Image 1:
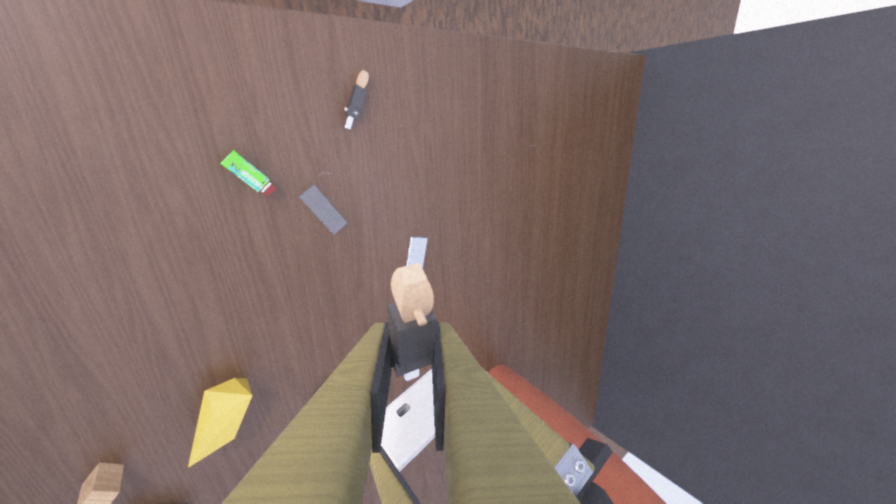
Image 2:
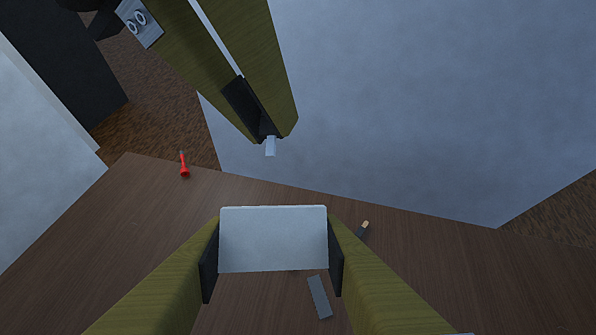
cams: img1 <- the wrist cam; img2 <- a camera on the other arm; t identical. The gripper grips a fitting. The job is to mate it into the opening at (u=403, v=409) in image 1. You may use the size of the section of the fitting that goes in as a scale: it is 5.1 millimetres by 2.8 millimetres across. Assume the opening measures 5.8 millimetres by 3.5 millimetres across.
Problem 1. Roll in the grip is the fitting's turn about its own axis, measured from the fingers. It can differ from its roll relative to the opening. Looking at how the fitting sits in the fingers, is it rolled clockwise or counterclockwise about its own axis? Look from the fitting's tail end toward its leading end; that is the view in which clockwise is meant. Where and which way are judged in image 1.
counterclockwise
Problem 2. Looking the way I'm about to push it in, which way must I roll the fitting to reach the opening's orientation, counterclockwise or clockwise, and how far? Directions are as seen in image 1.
Counterclockwise, 19°.
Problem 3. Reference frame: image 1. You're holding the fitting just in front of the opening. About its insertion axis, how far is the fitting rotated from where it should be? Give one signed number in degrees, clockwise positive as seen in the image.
+19°
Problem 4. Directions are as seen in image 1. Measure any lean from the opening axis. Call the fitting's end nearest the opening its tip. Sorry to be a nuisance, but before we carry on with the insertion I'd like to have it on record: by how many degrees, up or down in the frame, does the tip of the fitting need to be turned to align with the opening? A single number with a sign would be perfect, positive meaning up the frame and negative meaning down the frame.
+6°
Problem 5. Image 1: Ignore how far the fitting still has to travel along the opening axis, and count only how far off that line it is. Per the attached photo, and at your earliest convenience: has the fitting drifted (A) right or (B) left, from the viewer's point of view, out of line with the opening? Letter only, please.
A
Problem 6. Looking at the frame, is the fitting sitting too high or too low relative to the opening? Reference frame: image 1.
Too high
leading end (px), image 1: (411, 375)
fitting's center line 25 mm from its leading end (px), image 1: (411, 343)
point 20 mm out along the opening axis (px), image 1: (402, 398)
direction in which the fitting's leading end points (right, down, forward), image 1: [-0.08, 0.66, 0.75]
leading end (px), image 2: (270, 156)
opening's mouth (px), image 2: (256, 205)
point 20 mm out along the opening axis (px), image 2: (256, 166)
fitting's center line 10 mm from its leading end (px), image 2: (271, 138)
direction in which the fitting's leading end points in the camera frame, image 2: [-0.04, 0.97, -0.25]
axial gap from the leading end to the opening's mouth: 25.7 mm
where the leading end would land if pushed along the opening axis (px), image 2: (270, 205)
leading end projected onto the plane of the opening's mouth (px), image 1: (411, 392)
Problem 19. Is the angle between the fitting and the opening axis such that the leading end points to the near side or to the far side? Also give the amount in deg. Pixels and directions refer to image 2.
4 degrees to the near side
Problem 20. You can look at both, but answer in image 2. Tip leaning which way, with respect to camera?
Toward the camera.
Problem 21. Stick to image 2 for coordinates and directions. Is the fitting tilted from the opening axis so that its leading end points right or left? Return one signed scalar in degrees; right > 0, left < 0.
-4
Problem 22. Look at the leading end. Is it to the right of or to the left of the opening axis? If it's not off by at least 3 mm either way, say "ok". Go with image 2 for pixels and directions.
right
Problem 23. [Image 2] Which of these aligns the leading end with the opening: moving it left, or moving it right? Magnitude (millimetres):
6.8 mm left
